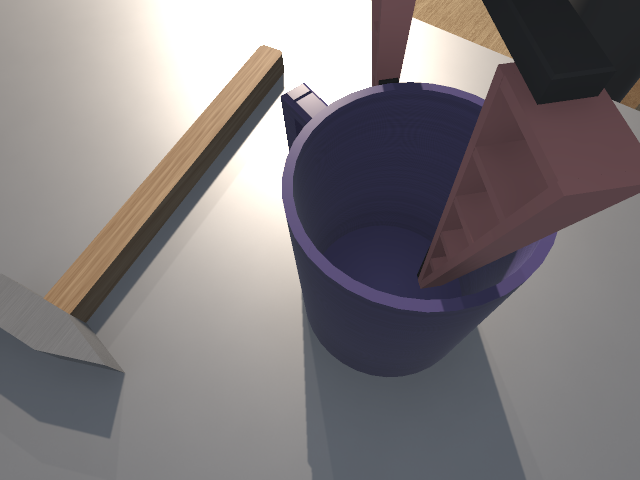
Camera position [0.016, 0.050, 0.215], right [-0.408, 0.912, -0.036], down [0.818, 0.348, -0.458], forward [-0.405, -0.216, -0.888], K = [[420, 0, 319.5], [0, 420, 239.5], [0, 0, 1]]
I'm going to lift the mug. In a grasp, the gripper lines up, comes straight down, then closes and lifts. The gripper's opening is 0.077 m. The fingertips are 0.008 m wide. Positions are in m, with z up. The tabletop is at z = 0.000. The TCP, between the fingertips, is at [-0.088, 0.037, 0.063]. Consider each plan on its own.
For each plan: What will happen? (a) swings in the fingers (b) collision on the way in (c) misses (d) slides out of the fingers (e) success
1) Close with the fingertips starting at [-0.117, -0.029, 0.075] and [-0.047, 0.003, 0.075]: b
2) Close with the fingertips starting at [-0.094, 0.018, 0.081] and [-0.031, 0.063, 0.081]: b
